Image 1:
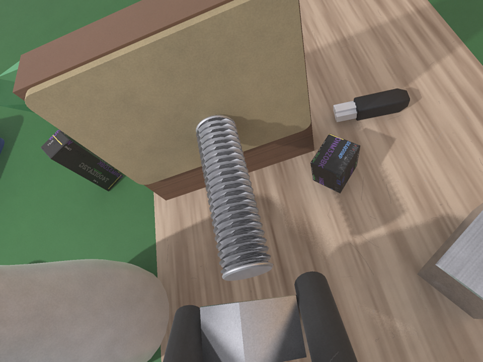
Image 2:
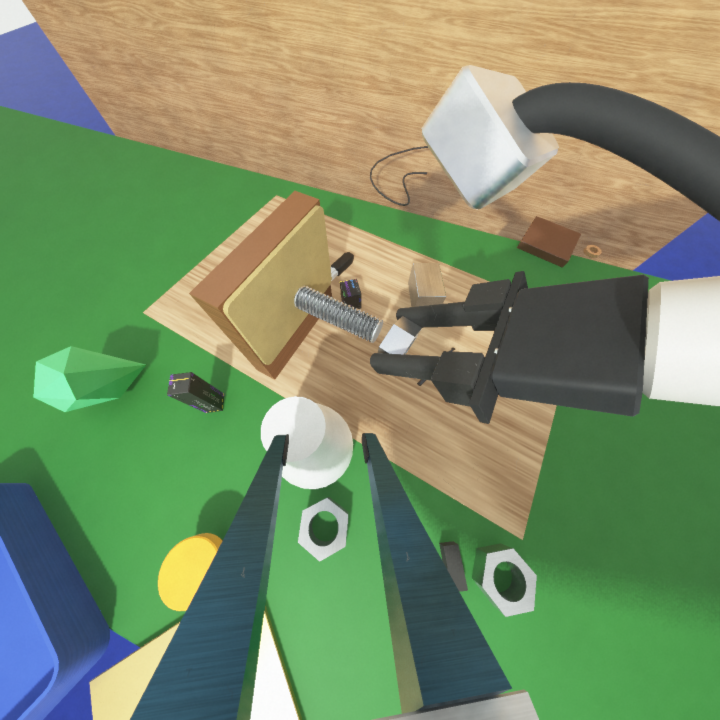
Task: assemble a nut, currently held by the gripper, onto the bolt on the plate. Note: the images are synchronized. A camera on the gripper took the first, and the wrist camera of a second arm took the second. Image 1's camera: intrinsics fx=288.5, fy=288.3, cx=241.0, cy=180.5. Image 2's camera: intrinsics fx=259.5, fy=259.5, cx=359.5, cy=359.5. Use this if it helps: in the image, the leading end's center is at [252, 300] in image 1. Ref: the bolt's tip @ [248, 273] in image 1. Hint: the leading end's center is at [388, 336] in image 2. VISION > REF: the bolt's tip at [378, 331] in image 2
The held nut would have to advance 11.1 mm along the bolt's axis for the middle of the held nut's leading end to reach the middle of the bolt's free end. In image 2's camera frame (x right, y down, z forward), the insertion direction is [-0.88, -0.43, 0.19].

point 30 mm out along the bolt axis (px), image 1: [265, 350]
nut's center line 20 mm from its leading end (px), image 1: [258, 354]
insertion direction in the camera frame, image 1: [-0.21, -0.86, 0.47]
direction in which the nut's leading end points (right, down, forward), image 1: [-0.11, -0.91, 0.39]
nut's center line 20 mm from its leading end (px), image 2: [407, 348]
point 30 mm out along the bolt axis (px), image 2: [408, 345]
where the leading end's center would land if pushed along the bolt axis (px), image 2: [377, 331]
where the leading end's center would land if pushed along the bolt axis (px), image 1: [246, 273]
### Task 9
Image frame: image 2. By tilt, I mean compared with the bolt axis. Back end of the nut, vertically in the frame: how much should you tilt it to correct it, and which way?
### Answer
8°, up
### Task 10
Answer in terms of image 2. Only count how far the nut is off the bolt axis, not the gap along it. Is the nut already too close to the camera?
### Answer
Yes
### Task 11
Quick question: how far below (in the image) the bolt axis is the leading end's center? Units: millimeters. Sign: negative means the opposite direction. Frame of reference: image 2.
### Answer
0.0
